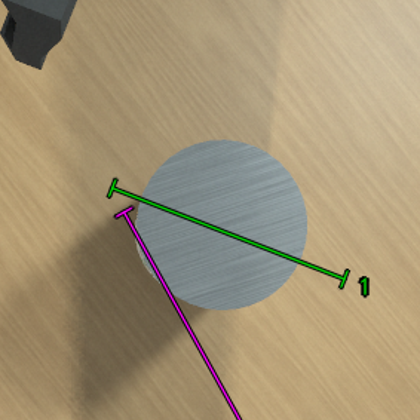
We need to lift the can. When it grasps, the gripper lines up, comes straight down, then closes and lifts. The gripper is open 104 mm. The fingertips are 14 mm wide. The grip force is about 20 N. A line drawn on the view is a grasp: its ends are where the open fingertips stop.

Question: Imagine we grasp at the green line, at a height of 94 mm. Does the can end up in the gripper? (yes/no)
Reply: yes
